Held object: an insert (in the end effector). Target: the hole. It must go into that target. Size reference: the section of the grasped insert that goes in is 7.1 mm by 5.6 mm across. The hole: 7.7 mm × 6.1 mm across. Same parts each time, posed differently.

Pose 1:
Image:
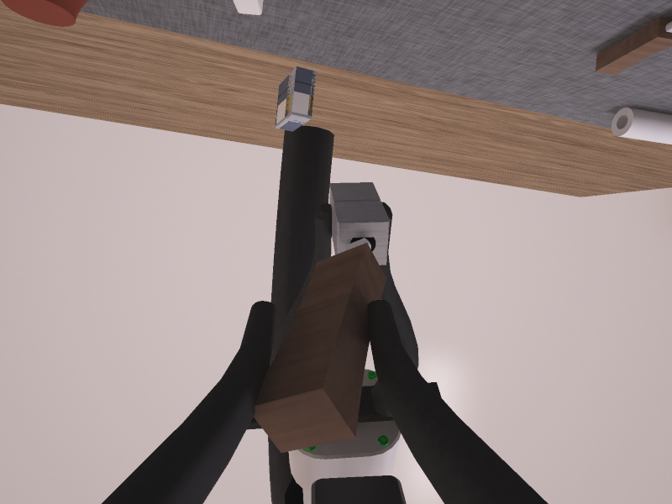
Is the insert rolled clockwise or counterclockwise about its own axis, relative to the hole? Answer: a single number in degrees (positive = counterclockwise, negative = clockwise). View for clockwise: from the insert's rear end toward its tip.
+29

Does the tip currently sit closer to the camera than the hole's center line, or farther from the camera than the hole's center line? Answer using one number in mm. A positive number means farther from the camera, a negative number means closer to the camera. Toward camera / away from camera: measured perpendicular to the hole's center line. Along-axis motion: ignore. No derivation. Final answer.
-0.5

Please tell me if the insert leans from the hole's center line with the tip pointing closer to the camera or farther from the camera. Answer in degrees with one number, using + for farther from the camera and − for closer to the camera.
+4
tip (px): (359, 246)
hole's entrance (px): (362, 244)

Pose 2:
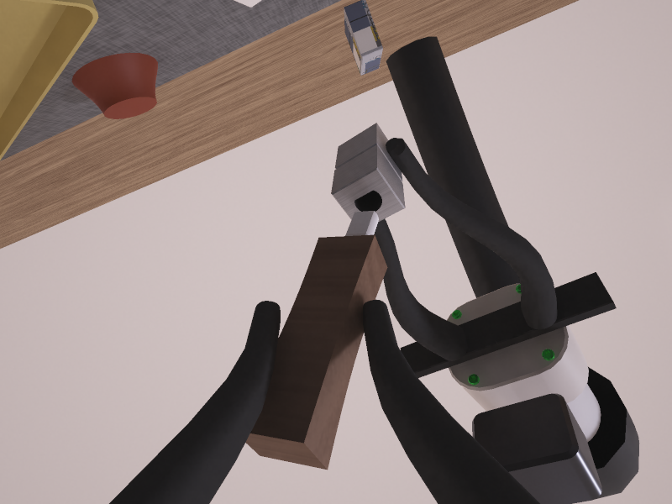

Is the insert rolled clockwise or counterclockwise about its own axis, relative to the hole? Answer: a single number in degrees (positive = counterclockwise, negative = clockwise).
-16

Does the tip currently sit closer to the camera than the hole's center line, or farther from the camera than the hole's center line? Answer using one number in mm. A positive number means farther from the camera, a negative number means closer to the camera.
+2.3

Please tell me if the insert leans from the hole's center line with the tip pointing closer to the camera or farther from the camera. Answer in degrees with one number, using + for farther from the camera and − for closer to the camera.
-11
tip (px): (366, 216)
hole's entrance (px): (368, 201)

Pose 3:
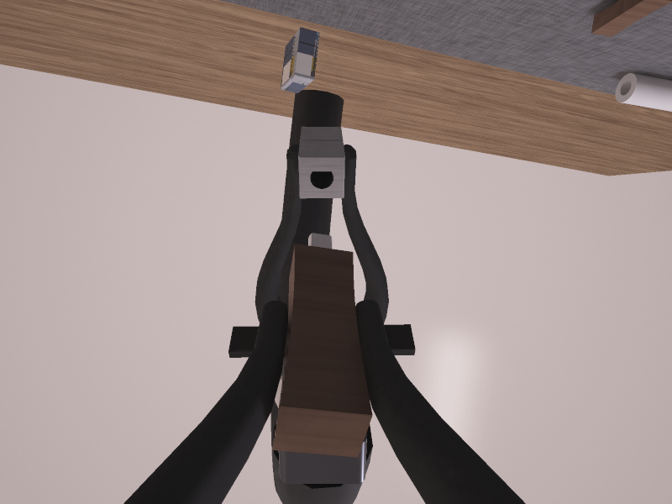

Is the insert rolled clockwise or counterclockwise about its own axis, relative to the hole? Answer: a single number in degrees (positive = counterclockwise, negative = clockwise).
-10

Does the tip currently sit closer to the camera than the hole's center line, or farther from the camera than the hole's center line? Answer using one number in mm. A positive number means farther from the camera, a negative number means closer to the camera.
+8.2

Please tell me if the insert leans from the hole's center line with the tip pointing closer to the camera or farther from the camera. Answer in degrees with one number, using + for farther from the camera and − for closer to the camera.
0
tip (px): (320, 239)
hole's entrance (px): (321, 178)

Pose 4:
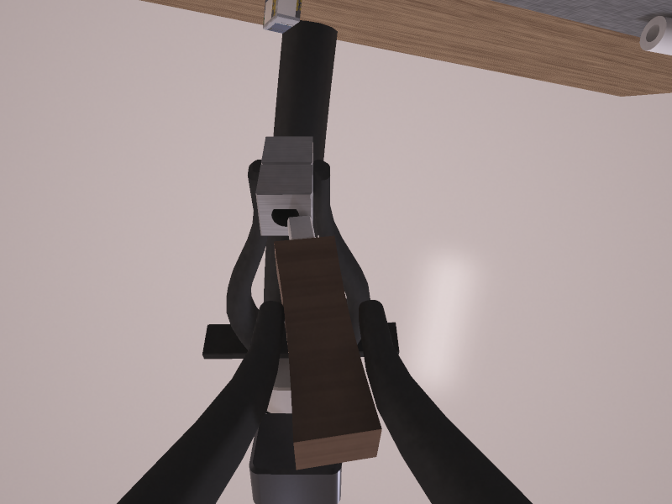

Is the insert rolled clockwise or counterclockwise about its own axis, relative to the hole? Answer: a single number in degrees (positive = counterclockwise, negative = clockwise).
0

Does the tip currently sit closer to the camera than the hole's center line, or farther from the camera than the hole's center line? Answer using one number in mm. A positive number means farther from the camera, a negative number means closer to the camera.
+1.2

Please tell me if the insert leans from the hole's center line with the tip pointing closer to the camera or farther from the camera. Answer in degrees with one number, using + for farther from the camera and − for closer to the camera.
-1
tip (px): (299, 221)
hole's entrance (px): (285, 215)

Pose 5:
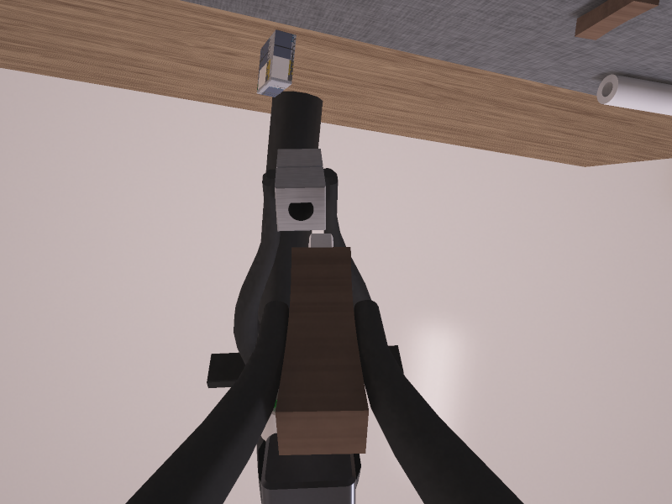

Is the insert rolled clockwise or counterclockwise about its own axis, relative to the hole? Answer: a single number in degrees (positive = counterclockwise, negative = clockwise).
0

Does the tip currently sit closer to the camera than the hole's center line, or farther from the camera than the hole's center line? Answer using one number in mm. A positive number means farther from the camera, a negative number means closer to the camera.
+4.8

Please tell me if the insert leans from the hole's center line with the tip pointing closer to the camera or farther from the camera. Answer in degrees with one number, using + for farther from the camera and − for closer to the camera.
0
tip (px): (321, 239)
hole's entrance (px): (301, 209)

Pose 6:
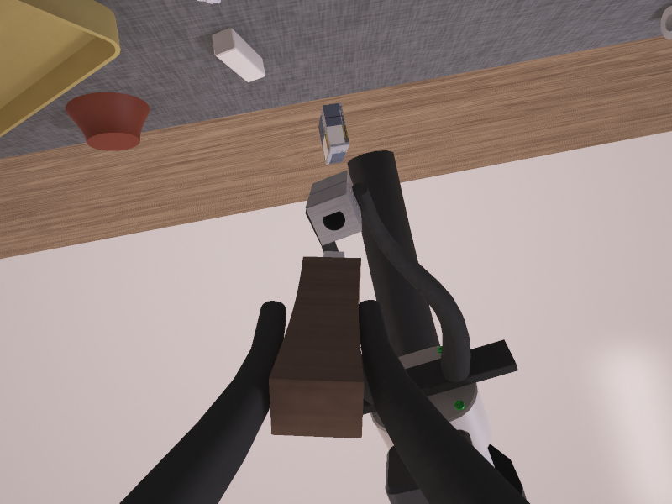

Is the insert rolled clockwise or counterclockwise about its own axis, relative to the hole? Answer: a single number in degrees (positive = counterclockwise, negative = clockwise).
-23

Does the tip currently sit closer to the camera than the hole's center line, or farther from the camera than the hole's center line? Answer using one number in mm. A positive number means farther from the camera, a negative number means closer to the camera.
+2.7

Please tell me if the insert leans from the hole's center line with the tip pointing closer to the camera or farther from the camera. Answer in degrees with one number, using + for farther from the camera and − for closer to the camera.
+2
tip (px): (334, 257)
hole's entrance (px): (333, 220)

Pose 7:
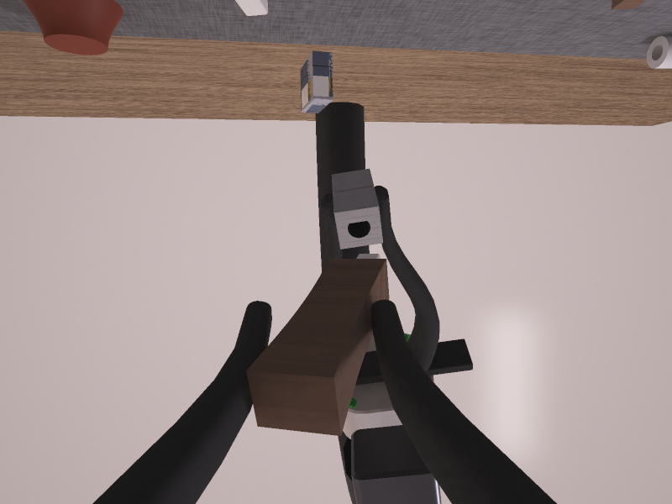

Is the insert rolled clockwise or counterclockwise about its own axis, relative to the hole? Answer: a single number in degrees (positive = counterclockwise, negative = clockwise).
-1

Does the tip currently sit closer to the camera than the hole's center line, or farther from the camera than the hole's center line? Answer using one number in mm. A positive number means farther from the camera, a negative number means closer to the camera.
-2.0

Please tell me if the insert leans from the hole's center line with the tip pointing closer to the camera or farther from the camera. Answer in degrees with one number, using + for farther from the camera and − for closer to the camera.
+13
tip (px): (369, 259)
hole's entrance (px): (359, 228)
